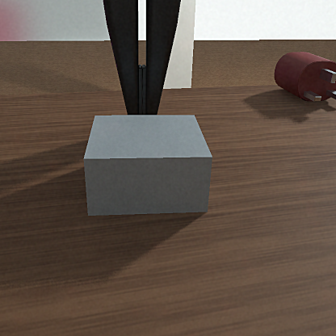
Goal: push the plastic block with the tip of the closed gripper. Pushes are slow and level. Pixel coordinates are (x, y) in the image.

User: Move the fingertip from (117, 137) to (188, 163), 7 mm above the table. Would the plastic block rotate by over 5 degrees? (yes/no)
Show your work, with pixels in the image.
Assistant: In the image, it goes mostly right.
The center of mass is at (146, 159). Projected to the push's height, it's at (146, 171).
The push's line passes above the center of mass.
Pushing right, above the center of mass, turns it clockwise.
Answer: yes
